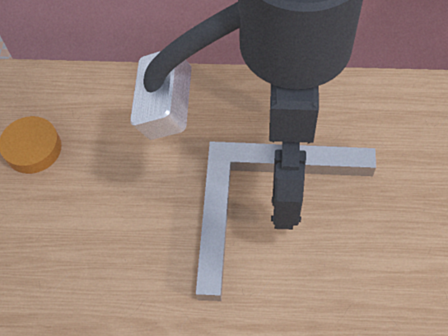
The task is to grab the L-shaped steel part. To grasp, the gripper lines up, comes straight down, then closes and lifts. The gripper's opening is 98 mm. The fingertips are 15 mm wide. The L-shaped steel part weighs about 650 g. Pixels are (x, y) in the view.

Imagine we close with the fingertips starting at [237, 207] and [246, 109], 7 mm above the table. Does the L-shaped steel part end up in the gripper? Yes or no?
Yes
